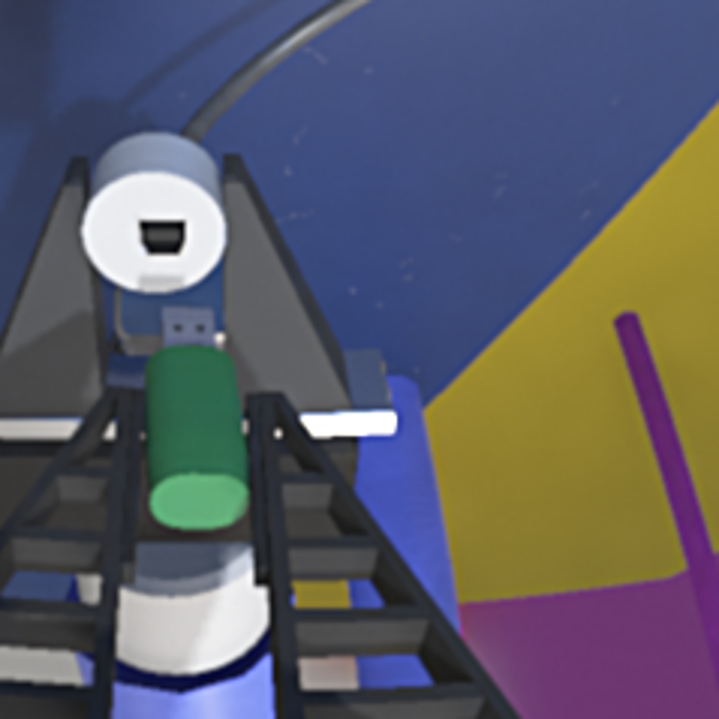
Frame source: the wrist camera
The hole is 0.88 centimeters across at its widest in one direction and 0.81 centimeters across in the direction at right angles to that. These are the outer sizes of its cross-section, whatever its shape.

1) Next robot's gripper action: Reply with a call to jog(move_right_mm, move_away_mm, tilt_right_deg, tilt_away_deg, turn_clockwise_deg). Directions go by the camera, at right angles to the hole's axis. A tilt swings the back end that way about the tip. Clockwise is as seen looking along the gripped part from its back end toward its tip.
jog(-4.5, 1.8, -3, 0, -5)
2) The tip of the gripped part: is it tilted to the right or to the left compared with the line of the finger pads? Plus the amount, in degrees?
left, 3°
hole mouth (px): (163, 237)
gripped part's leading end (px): (185, 324)
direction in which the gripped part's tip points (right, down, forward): [-0.07, -0.47, 0.88]
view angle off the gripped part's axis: 38°
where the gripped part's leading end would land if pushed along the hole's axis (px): (187, 230)
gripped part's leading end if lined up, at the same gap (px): (157, 332)
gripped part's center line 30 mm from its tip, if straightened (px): (184, 455)
